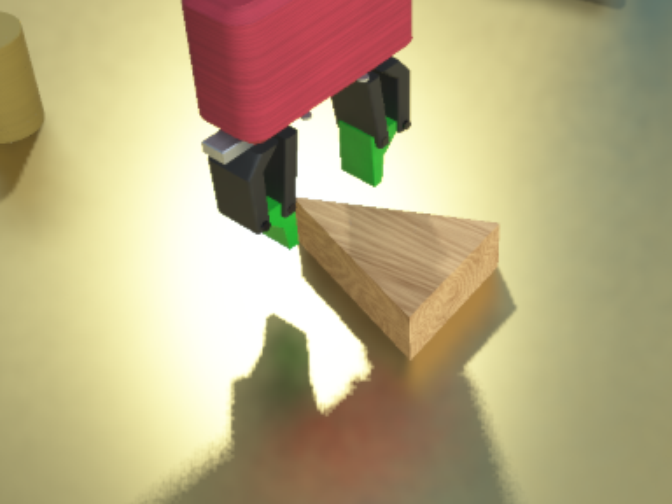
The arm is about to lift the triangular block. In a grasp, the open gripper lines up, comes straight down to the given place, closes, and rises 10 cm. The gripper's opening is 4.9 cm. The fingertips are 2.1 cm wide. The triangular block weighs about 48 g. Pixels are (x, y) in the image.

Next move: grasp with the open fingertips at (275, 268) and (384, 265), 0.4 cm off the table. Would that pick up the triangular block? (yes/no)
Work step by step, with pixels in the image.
Way in: a finger hits the triangular block at (394, 213).
Answer: no
